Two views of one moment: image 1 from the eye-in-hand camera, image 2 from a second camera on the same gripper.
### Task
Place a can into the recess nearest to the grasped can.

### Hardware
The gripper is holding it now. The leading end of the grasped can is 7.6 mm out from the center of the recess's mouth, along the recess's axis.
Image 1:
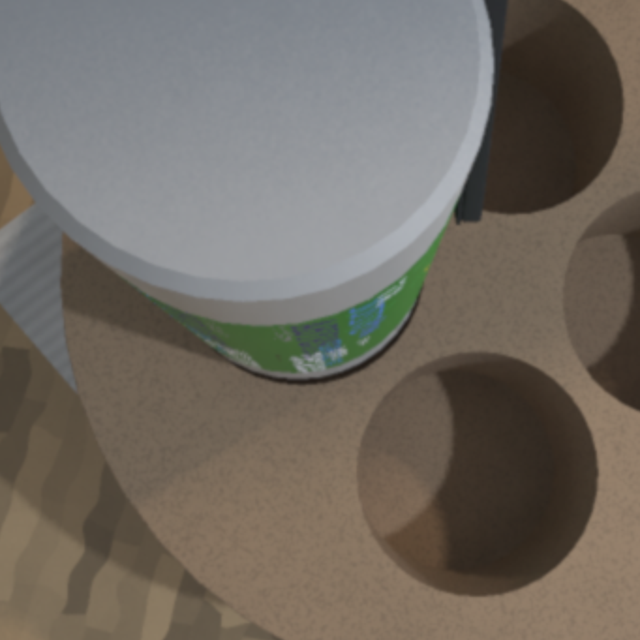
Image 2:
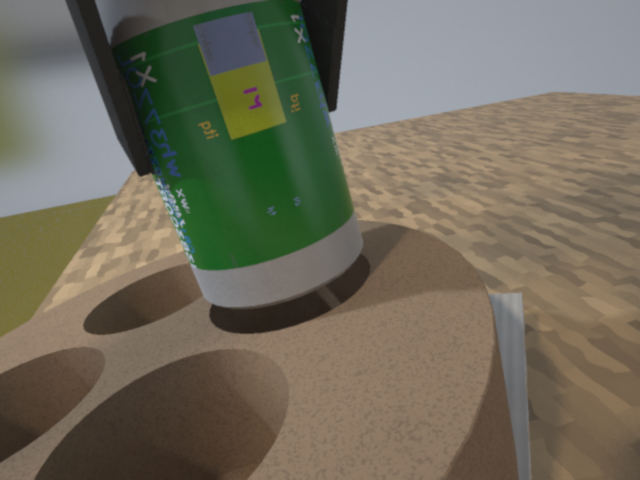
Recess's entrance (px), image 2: (289, 284)
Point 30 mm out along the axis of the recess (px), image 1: (292, 229)
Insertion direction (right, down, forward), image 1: [-0.11, 0.05, 0.99]
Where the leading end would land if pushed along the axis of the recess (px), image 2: (290, 284)
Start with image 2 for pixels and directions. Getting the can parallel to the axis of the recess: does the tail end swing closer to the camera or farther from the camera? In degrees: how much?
0°
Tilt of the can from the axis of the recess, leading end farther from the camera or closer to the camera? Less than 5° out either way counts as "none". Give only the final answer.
none
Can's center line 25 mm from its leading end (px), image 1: (290, 224)
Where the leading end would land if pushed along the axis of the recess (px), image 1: (300, 261)
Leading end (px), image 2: (284, 266)
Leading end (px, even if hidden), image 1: (298, 254)
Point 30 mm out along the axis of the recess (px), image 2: (264, 210)
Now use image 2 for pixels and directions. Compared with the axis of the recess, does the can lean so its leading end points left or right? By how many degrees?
0°
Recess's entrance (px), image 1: (302, 262)
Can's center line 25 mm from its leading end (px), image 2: (262, 203)
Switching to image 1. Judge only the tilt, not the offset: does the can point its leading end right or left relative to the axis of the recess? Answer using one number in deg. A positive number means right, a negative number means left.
0
